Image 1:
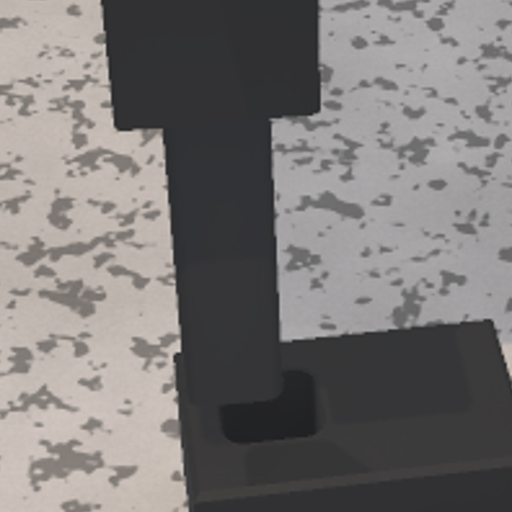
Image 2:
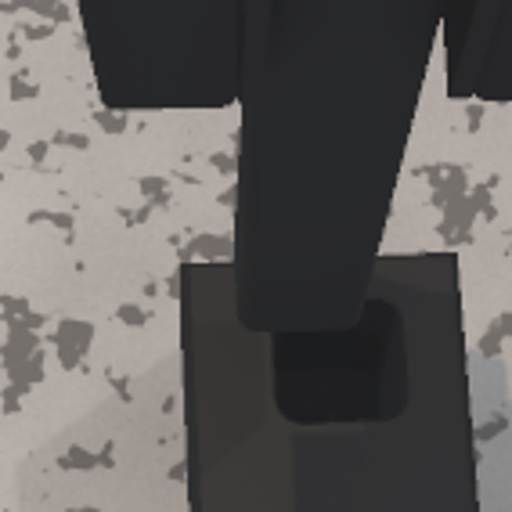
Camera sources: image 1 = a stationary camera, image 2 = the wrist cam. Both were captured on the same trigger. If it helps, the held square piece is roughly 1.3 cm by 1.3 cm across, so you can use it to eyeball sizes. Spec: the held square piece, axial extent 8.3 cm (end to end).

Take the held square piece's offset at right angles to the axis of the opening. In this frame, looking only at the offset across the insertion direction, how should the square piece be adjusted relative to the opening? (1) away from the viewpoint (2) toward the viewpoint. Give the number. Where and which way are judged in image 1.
1

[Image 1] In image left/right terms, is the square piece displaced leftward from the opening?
Yes

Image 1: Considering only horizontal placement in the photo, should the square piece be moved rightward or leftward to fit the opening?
It should be moved rightward.

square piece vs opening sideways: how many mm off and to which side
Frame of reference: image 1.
5 mm, left
